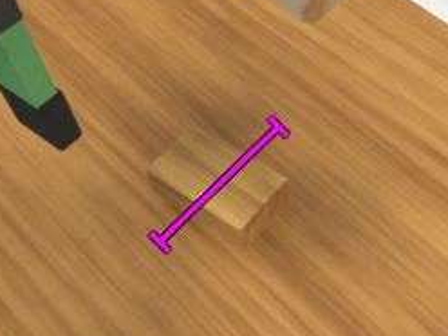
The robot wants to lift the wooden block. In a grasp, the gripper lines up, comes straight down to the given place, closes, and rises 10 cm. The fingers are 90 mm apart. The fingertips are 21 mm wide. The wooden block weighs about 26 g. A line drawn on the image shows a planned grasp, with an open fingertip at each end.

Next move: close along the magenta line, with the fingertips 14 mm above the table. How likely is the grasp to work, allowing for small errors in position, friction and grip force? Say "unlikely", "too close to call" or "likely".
likely
